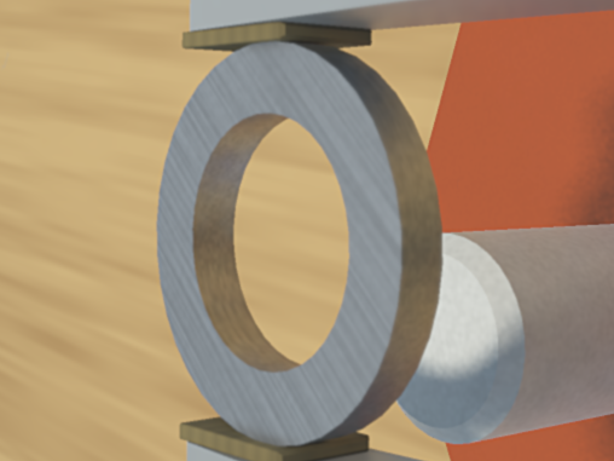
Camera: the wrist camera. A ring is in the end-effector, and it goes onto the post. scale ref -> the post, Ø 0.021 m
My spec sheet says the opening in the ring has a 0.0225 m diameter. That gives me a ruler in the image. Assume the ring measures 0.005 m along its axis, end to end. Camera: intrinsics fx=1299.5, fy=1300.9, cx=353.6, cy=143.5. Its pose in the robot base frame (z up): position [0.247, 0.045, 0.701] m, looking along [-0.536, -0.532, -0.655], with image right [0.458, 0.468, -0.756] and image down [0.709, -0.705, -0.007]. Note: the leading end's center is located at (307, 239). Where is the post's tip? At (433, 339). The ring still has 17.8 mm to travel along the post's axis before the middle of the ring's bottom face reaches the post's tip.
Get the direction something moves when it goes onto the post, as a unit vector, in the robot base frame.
[0.00, 0.00, -1.00]

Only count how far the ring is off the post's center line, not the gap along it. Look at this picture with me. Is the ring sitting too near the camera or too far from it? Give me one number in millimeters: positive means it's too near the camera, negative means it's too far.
+3.5 mm

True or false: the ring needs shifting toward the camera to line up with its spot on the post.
False

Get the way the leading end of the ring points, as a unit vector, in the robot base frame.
[0.00, 0.00, -1.00]

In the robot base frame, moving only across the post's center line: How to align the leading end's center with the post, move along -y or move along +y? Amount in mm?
-y, 9.0 mm

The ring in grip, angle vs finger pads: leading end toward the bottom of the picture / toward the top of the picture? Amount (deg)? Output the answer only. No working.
0.0°

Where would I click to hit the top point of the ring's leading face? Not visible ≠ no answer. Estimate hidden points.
(291, 48)

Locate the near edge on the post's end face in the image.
(497, 336)

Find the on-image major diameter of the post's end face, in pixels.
177 px

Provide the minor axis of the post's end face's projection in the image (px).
121 px

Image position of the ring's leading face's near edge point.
(443, 220)

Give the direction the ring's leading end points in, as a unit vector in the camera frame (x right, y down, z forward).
[0.76, 0.01, 0.66]

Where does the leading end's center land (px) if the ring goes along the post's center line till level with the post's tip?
(448, 232)
